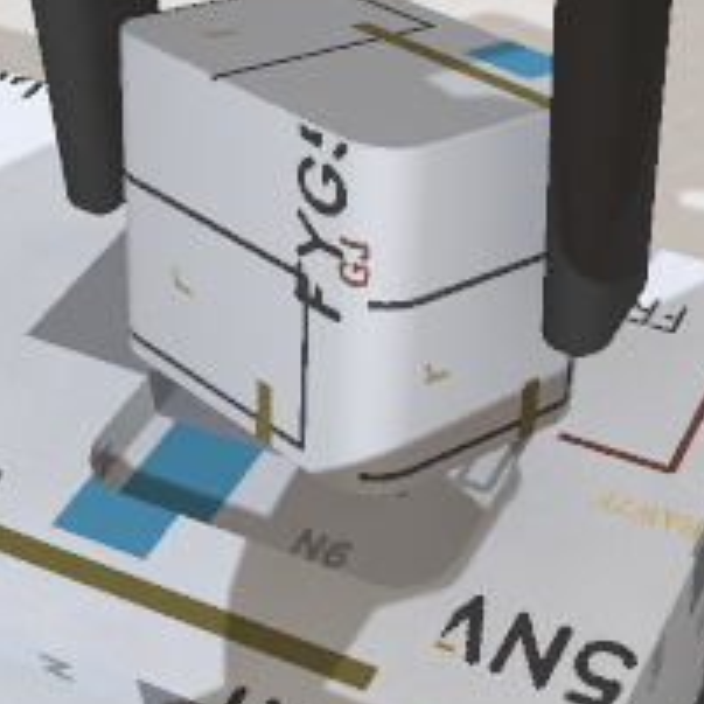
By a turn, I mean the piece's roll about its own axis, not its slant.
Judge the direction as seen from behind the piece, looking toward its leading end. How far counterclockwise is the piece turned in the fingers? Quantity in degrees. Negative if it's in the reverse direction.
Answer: -21
